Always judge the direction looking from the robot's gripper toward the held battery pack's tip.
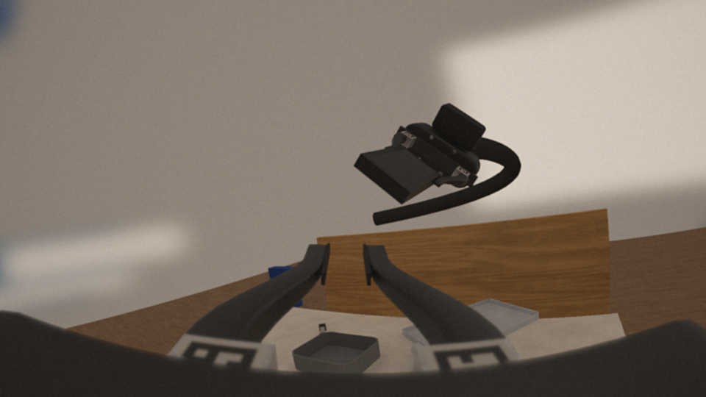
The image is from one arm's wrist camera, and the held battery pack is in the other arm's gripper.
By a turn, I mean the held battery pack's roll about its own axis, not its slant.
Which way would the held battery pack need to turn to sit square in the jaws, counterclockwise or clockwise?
Clockwise

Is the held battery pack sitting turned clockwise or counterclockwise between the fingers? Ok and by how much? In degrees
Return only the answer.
3° counterclockwise
